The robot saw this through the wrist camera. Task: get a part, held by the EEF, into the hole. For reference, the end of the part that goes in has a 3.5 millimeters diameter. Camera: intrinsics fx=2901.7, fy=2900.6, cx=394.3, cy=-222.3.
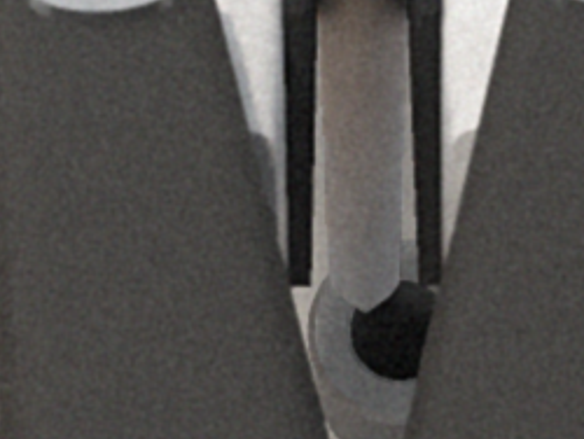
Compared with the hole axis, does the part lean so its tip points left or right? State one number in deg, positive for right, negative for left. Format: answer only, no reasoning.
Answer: -1.5

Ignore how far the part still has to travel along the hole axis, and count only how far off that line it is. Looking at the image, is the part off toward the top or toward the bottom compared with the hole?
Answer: It's off toward the top of the image.

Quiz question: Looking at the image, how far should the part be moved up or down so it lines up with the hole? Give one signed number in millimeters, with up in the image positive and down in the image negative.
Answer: -1 mm

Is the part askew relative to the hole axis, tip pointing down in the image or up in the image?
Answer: Down

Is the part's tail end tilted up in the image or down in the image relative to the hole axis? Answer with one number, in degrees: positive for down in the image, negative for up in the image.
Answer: -6.4
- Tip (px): [365, 307]
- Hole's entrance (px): [400, 328]
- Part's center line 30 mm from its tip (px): [362, 51]
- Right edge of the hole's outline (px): [451, 328]
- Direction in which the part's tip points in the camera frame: [-0.01, 0.50, 0.87]
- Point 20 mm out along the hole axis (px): [392, 223]

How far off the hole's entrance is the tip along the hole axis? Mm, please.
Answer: Can't tell exactly from nearly end-on: about 0 to 7 mm. A side view would help.
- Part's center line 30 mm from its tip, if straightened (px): [342, 129]
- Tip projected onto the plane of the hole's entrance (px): [366, 315]
